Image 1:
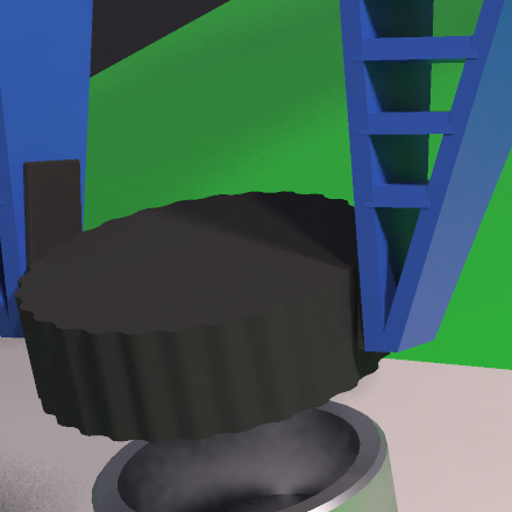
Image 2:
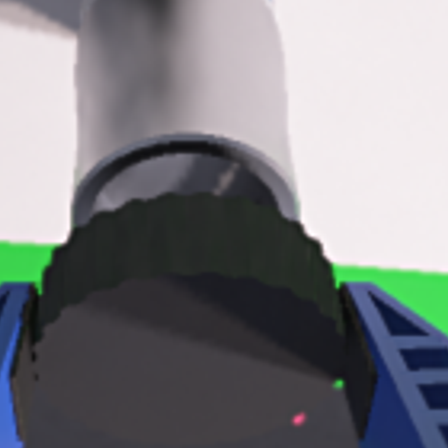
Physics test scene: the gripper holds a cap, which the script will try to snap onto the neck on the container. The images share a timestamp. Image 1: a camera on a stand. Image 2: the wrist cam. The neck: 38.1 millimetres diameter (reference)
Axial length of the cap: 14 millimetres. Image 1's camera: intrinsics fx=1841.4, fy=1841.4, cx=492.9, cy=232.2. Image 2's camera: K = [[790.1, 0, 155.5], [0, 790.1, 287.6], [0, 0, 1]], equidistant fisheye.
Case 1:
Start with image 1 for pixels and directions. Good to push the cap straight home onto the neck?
Yes. It's lined up and straight, so push it straight on.
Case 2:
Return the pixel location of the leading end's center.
(218, 357)
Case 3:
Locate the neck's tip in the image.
(239, 461)
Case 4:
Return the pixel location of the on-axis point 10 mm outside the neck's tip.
(225, 391)
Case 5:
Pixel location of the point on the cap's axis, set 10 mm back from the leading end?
(204, 284)
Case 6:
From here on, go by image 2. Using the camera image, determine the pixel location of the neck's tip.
(185, 225)
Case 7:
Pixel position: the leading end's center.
(187, 297)
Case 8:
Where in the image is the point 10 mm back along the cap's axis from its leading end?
(189, 351)
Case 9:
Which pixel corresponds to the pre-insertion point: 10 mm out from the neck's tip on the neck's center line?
(187, 272)
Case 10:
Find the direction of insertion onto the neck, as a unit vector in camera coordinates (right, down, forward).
[0.00, -0.78, 0.63]
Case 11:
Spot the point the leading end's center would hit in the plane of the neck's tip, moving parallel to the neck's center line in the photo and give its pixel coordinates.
(185, 225)
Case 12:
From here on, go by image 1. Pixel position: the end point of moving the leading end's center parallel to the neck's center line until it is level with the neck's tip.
(238, 461)
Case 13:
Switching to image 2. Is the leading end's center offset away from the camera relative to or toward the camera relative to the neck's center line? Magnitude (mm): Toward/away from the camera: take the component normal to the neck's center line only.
Away, 0.1 mm
